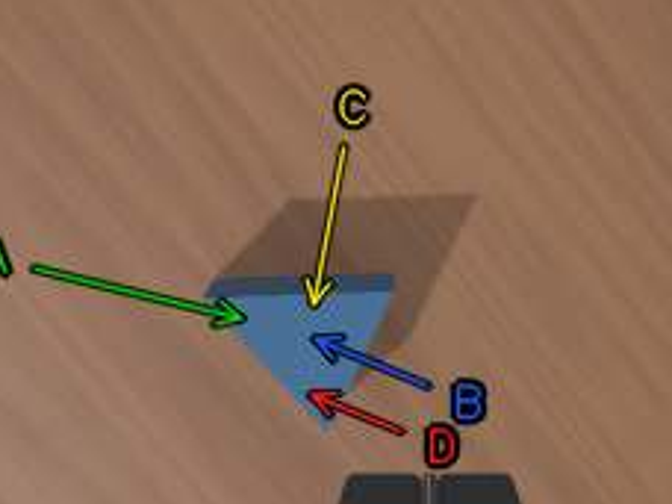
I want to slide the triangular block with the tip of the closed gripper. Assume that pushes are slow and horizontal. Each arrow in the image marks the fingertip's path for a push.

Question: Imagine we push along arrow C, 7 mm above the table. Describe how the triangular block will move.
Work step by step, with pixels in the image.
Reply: The push goes from [343, 146] to [314, 303].
In the image, it goes mostly down.
The center of mass is at [311, 331].
The push's line passes through the center of mass.
Pushing down, through the center of mass, slides it with almost no turn.
Answer: It slides along with almost no turn.
